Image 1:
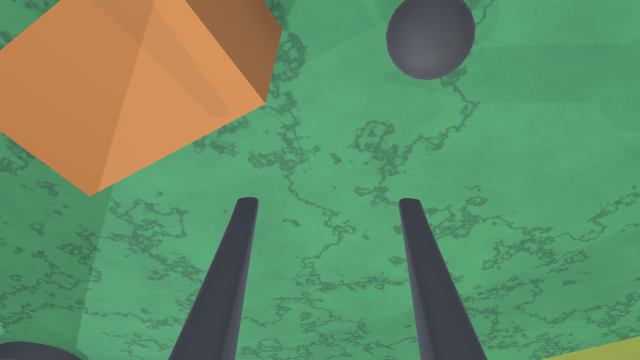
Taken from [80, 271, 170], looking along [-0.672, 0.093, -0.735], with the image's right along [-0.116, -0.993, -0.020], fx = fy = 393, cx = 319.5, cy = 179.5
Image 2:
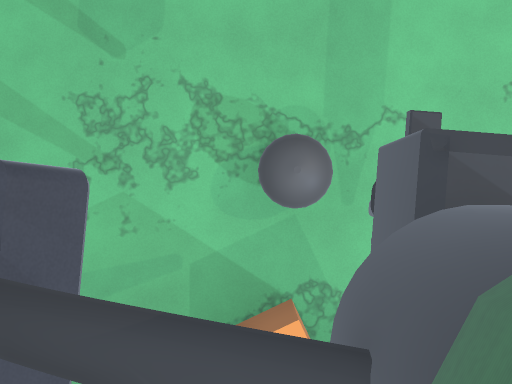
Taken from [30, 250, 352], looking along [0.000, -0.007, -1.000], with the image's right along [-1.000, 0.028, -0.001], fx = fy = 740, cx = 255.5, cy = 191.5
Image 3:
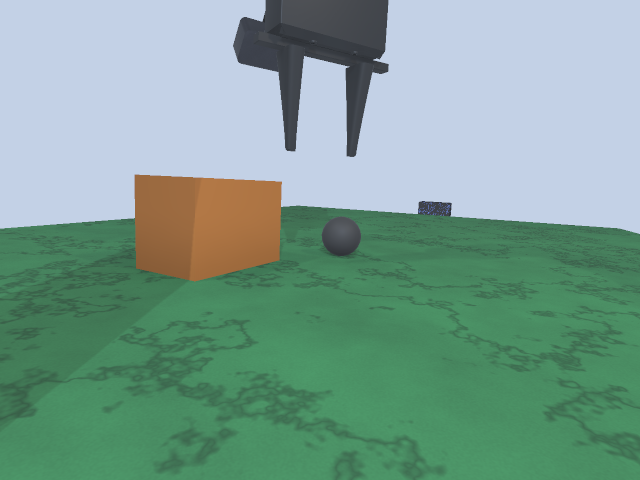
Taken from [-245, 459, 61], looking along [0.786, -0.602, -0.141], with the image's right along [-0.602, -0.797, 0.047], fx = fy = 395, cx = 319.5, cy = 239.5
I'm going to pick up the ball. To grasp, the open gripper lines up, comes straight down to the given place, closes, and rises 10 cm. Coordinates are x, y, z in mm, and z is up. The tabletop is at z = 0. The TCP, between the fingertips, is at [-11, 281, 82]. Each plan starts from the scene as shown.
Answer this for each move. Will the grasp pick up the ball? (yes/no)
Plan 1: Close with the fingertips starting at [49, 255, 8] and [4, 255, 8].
no
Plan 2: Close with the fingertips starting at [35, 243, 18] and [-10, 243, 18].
yes
